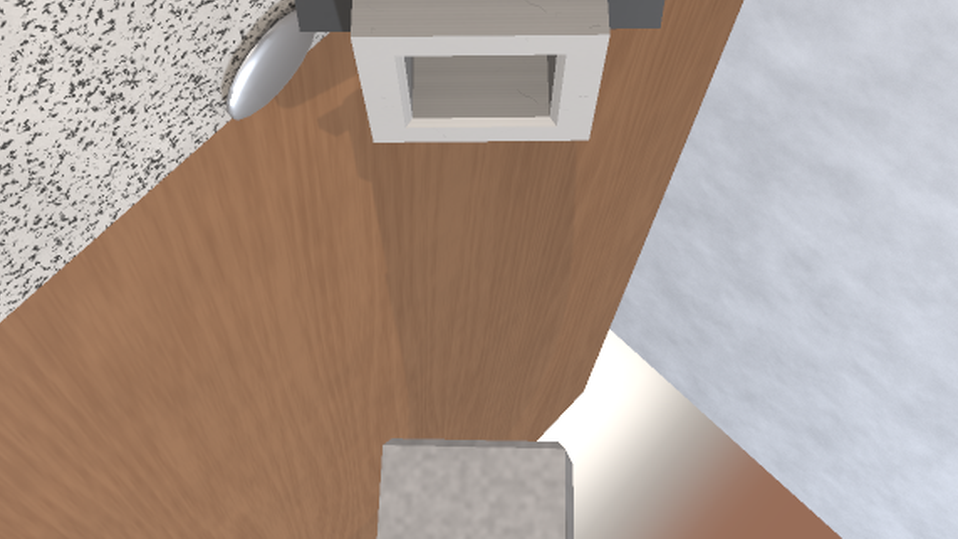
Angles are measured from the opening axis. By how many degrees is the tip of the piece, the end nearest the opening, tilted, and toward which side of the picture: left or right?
2° to the right

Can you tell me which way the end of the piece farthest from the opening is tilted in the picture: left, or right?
Left

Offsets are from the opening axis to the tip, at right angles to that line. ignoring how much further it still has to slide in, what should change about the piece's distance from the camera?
make it farther

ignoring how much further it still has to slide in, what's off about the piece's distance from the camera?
it's too close

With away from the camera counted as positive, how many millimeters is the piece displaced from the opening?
-4 mm

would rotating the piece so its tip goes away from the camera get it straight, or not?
yes
